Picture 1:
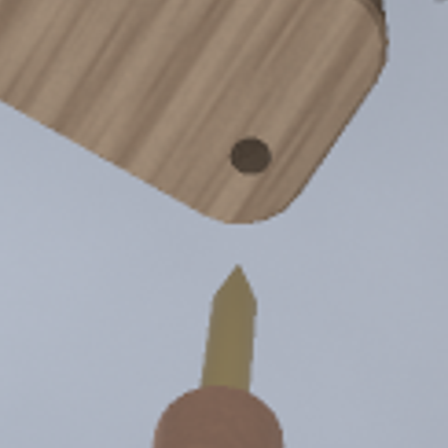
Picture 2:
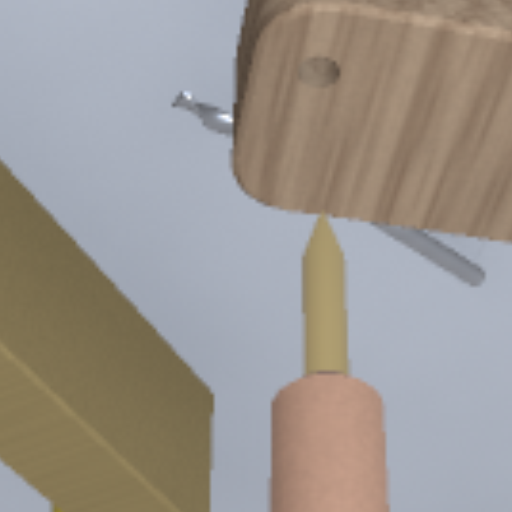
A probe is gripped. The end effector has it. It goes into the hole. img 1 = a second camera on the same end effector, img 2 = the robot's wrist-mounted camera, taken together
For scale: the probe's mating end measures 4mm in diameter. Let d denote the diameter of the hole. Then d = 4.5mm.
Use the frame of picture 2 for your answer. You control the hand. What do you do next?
It's lined up and straight, so guide it straight in.
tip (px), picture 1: [238, 268]
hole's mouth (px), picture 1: [250, 156]
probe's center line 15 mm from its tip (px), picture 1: [227, 367]
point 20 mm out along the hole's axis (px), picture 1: [239, 252]
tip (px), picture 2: [322, 214]
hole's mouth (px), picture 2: [318, 72]
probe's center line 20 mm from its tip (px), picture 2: [326, 372]
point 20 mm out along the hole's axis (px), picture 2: [322, 195]
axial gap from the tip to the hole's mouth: 22.7 mm
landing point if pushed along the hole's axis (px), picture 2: [318, 72]
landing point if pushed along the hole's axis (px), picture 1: [251, 156]
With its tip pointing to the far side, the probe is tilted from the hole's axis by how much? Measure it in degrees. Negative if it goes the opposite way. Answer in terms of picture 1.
0
